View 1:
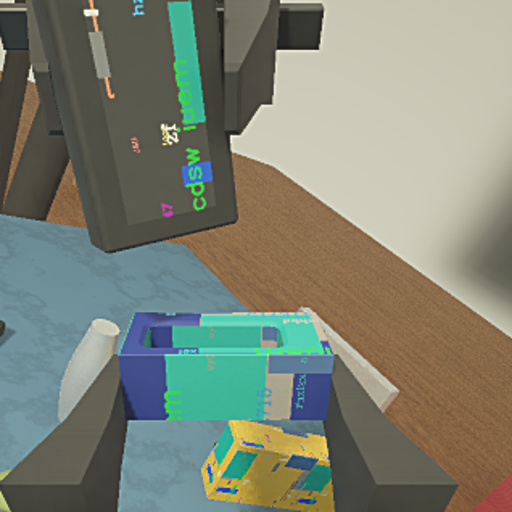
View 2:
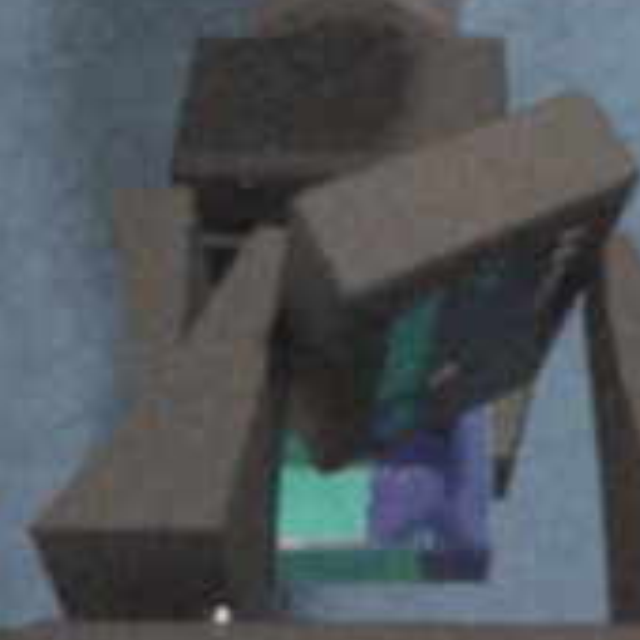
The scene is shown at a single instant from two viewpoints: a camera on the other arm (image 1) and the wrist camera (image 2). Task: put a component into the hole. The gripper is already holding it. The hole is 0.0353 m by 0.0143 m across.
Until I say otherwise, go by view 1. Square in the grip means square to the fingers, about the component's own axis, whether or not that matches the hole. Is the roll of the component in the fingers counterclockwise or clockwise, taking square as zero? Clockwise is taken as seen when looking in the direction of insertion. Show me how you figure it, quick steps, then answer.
Across its tip, its midline runs from (100, 250) to (226, 220)
Square in the fingers, that would run from (99, 242) to (234, 225)
So it's rolled about 28° counterclockwise
Answer: counterclockwise
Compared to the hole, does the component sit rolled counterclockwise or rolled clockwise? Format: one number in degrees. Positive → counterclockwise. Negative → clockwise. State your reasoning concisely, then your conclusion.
Across its tip, its midline runs from (100, 250) to (226, 220)
Matched to the hole, that would run from (99, 242) to (234, 225)
So it's rolled about 28° counterclockwise
Answer: 28
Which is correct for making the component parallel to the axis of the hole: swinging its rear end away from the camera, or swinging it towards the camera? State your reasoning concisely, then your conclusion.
If it were straight, the component would be seen about 76° from end-on
It's seen about 78° from end-on
Its rear end leans 78 - 76 = 2° away from the camera, so its tip points towards the camera
Answer: towards
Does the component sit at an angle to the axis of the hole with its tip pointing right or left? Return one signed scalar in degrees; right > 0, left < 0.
7
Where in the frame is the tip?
(166, 234)
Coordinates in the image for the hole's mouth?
(213, 333)
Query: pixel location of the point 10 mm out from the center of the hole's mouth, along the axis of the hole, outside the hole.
(213, 296)
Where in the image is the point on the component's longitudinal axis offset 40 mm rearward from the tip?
(130, 26)
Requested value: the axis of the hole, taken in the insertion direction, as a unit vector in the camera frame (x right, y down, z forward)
[0.00, 0.86, 0.51]
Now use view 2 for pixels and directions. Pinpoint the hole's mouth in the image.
(343, 455)
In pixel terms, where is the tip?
(412, 391)
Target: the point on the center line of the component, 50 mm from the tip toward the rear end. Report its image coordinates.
(469, 192)
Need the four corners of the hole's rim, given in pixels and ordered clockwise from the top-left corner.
(231, 412), (458, 413), (459, 501), (224, 500)
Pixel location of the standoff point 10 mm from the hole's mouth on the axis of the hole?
(339, 431)
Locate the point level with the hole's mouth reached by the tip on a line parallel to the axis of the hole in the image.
(413, 458)
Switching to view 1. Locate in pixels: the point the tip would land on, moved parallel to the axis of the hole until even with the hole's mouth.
(171, 333)
